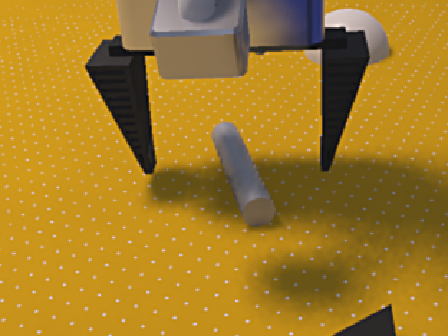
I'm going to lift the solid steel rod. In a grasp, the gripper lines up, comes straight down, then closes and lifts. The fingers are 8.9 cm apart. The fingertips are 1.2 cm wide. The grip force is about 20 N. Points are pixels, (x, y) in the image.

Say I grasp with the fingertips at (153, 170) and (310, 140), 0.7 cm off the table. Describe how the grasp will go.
It's held firmly, and lifts cleanly.
